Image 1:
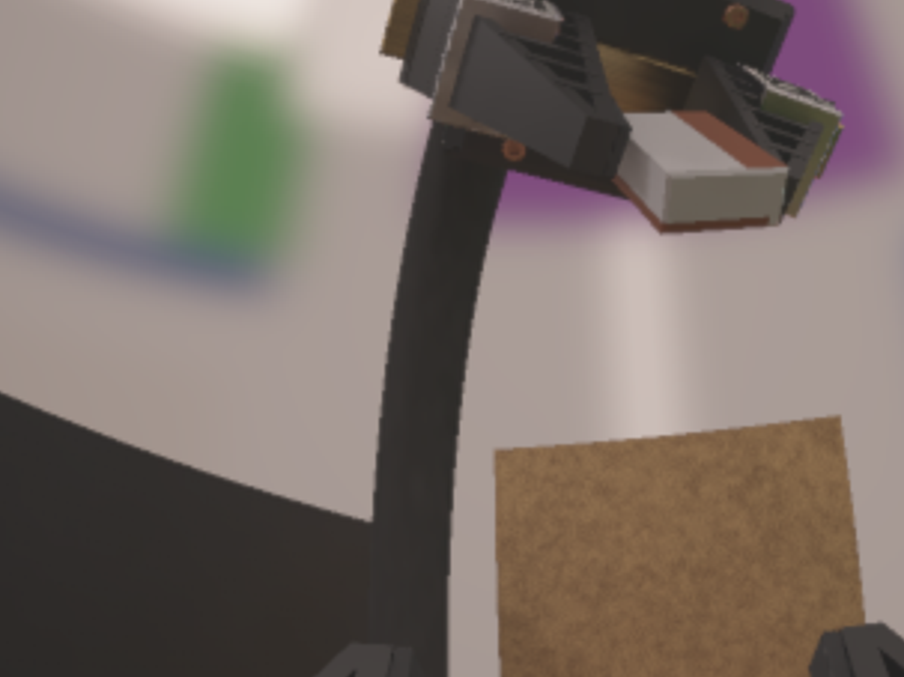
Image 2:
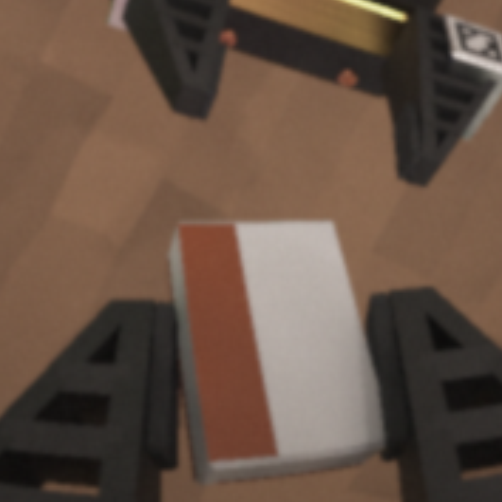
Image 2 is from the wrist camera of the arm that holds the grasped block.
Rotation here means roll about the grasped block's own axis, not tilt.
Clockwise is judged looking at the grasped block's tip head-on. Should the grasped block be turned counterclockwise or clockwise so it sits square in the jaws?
Clockwise

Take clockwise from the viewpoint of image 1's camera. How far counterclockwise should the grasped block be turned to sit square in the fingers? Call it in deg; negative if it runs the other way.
-15
